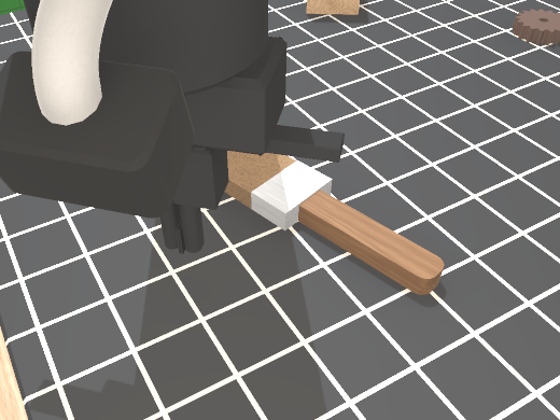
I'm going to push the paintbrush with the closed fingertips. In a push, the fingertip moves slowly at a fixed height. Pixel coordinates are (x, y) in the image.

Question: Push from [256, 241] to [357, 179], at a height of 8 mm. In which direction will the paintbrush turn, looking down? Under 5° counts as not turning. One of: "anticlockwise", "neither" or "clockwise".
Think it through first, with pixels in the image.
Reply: In the image, it goes mostly right.
The center of mass is at [300, 200].
The push's line passes below the center of mass.
Pushing right, below the center of mass, turns it counterclockwise.
Answer: anticlockwise
